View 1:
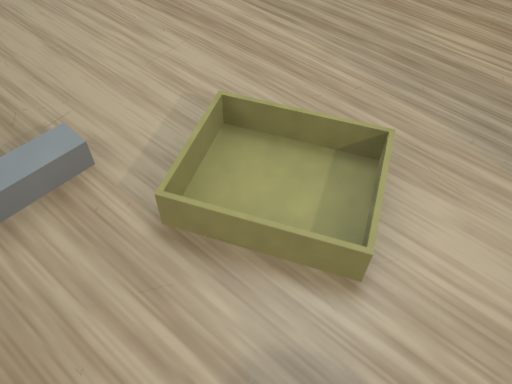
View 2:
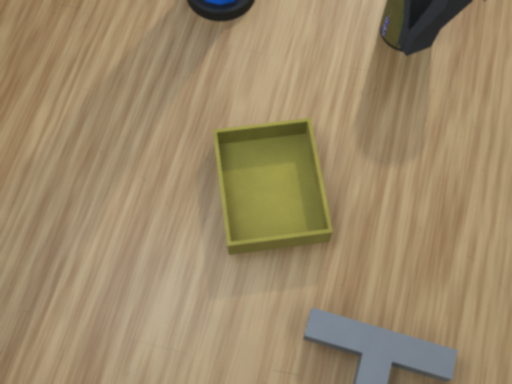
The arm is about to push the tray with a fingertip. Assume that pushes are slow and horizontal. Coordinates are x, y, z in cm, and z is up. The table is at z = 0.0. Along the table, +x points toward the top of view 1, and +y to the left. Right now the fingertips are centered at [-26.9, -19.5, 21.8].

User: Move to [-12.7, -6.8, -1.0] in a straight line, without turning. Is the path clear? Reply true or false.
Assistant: false
